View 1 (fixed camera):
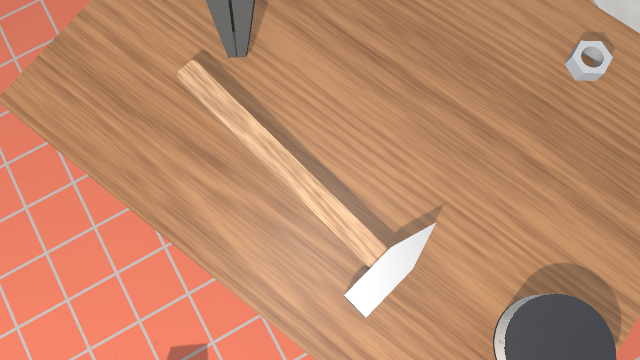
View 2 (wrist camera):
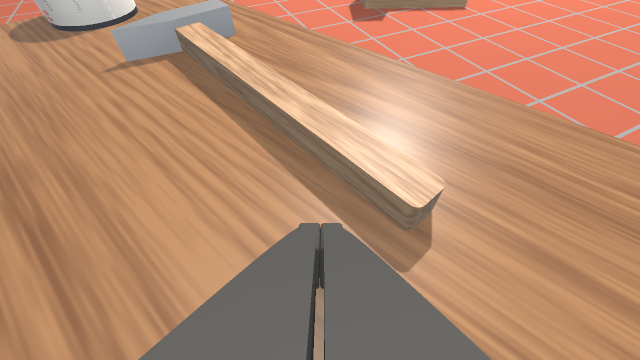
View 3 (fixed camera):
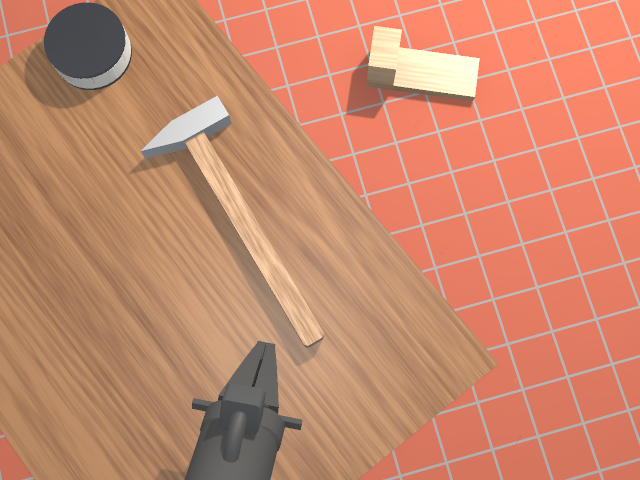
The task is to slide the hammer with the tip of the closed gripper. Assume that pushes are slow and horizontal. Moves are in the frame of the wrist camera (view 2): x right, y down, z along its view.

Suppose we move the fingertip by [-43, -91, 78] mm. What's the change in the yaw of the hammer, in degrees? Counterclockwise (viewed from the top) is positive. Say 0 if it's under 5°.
10
